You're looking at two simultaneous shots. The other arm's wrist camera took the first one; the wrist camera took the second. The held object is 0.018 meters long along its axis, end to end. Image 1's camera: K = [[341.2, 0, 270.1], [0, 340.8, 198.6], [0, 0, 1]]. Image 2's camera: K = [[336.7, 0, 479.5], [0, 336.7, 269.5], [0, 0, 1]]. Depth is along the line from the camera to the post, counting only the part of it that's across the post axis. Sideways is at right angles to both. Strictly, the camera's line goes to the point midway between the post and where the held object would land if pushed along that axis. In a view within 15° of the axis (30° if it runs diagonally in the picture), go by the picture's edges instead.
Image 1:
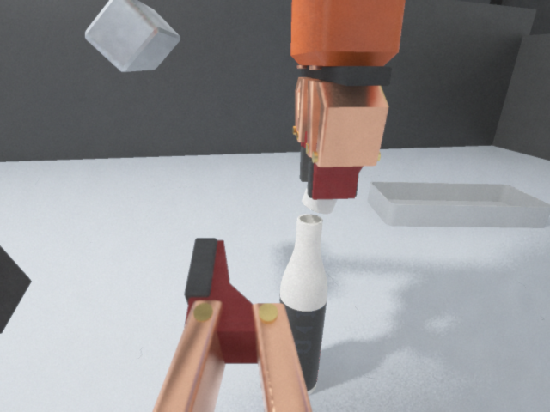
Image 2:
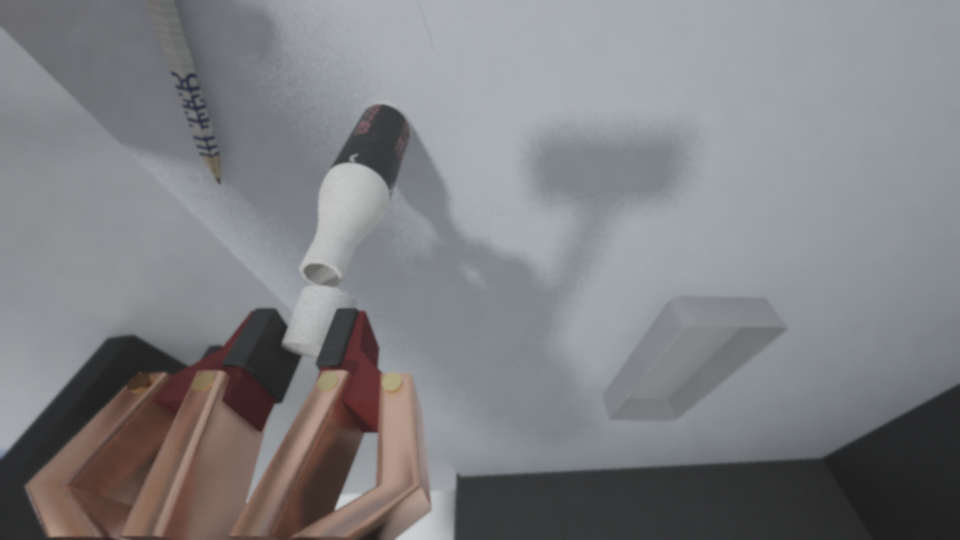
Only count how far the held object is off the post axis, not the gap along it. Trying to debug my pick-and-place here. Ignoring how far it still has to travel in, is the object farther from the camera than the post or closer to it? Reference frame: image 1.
Farther
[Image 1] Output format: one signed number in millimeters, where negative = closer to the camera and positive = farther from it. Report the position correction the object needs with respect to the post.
-4.7
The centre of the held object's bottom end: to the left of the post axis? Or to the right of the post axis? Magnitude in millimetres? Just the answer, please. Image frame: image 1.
right, 3.0 mm
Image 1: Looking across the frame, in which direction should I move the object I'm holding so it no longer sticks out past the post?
To the left.
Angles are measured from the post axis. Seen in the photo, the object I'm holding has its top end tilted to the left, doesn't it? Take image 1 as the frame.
No
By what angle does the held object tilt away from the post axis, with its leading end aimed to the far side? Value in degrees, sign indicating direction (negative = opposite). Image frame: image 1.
2.4
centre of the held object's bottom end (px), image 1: (317, 205)
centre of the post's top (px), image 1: (310, 219)
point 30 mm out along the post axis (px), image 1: (315, 163)
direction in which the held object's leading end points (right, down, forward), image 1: [-0.29, 0.86, 0.43]
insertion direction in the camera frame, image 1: [-0.04, 0.93, 0.37]
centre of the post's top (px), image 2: (321, 274)
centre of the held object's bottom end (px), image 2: (331, 296)
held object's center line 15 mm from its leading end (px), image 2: (315, 341)
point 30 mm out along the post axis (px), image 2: (285, 356)
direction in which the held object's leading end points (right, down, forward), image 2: [0.10, -0.87, 0.49]
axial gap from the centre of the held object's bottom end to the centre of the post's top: 6.0 mm
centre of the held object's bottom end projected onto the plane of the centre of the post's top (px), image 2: (336, 282)
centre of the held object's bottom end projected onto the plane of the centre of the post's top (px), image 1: (316, 216)
